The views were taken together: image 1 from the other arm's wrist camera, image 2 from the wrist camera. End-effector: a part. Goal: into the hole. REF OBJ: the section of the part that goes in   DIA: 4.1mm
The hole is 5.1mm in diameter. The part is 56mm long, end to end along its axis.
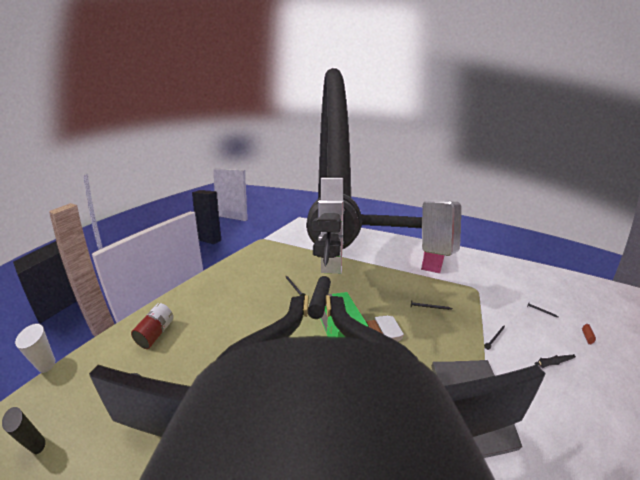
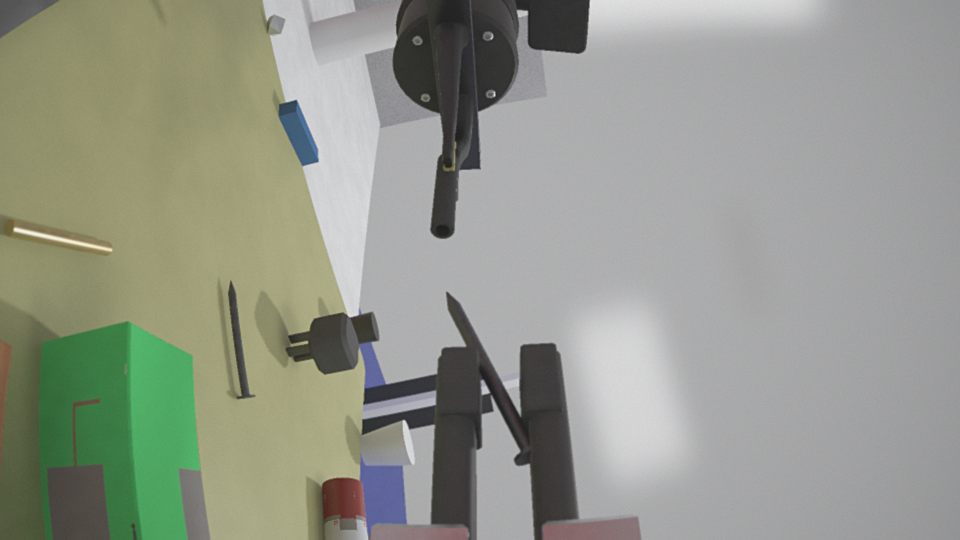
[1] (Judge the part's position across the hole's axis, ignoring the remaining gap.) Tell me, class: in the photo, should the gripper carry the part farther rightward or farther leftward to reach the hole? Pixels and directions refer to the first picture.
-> It should carry it farther rightward.

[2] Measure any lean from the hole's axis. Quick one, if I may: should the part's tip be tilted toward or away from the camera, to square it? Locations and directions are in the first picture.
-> Toward

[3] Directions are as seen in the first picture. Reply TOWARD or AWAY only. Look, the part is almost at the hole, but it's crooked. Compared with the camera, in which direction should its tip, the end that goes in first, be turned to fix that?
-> TOWARD

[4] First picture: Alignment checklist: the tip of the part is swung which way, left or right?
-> right

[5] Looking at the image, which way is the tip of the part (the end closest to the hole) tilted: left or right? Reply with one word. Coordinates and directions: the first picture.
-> right

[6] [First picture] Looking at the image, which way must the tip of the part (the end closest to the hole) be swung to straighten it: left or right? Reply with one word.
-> left

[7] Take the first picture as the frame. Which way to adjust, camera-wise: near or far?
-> Far.

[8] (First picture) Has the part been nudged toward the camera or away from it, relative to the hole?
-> Toward it

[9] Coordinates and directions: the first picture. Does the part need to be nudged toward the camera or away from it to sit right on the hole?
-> Away from it
